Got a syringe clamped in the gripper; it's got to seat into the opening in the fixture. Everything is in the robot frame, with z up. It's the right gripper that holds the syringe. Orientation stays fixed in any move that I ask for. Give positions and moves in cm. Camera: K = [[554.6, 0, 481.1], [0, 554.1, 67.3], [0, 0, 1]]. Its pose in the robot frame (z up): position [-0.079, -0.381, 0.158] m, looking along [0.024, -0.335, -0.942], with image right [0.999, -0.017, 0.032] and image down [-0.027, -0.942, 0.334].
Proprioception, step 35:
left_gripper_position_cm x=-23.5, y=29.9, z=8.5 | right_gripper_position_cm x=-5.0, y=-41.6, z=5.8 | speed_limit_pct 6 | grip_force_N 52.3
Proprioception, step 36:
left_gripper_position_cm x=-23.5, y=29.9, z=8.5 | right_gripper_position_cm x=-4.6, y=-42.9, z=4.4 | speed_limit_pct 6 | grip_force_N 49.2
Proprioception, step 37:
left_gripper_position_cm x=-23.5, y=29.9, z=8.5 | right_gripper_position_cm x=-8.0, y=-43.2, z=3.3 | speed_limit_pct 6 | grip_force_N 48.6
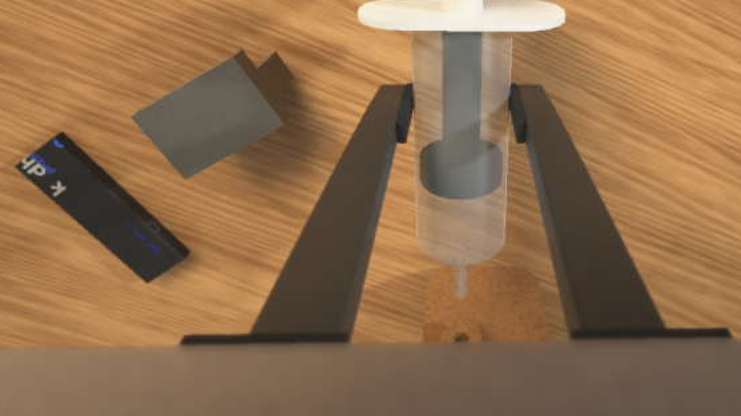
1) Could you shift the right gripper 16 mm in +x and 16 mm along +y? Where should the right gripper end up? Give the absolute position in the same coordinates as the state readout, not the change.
x=-6.4, y=-41.6, z=3.3
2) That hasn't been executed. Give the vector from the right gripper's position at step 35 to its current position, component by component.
x=-3.0, y=-1.6, z=-2.5
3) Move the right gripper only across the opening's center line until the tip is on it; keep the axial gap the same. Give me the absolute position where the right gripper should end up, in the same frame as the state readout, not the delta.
x=-8.0, y=-43.2, z=3.3
